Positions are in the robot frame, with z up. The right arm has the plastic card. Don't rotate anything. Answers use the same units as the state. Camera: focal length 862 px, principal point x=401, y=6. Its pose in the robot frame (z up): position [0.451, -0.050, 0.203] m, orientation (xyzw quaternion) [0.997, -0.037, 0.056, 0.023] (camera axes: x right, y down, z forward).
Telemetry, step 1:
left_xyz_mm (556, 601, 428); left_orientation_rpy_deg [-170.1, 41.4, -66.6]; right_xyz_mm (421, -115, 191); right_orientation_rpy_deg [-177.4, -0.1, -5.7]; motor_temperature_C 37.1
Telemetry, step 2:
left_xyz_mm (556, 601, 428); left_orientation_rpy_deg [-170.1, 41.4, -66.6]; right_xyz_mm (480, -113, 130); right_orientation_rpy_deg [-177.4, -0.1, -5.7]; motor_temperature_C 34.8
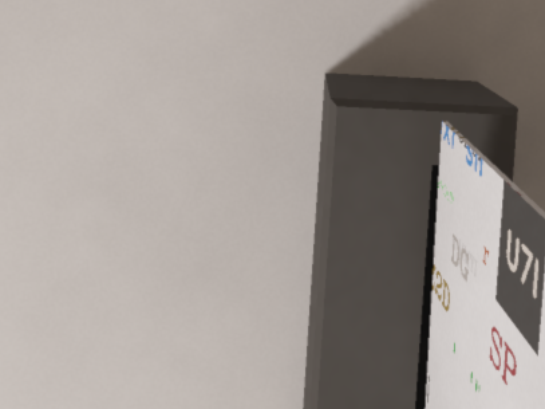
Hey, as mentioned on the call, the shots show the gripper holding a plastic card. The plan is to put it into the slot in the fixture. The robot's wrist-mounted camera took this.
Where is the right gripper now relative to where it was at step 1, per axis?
(59, 2, -61)
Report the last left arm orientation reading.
[-170.1, 41.4, -66.6]
